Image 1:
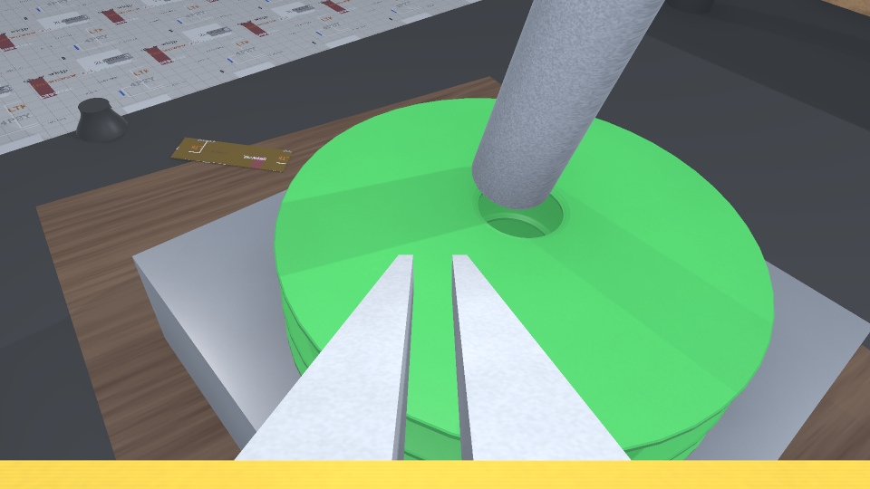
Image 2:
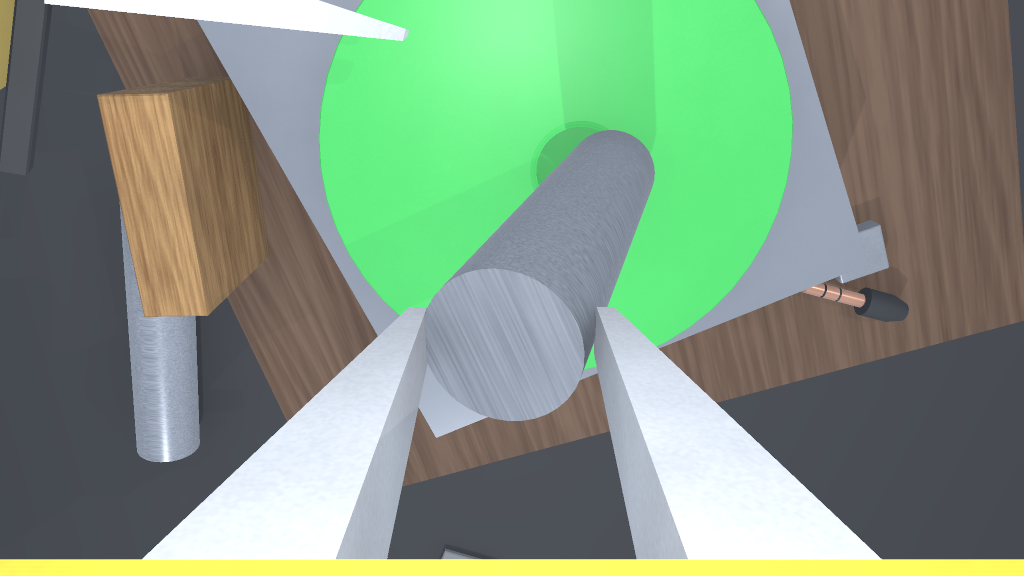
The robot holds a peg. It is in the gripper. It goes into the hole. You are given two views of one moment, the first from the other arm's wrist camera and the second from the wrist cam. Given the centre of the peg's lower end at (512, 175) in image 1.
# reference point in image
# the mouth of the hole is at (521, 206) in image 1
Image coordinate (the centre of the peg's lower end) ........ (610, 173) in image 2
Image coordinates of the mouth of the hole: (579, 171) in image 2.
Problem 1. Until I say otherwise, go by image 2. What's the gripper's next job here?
Tilt the peg's tail end 15 deg right, pivoting on its tip. Shift the peg 9 mm left. Then guide it straight in.
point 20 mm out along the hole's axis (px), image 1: (532, 157)
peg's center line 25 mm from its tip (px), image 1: (536, 124)
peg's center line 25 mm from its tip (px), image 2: (598, 193)
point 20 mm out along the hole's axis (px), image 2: (585, 184)
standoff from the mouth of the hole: 6 mm
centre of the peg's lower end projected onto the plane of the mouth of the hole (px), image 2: (608, 170)
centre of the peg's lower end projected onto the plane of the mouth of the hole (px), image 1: (509, 188)

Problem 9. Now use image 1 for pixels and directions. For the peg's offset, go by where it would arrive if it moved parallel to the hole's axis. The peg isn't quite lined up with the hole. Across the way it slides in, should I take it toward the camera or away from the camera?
toward

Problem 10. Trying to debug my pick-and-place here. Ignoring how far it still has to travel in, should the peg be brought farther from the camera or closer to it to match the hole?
Closer

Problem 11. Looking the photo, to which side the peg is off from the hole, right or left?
Left
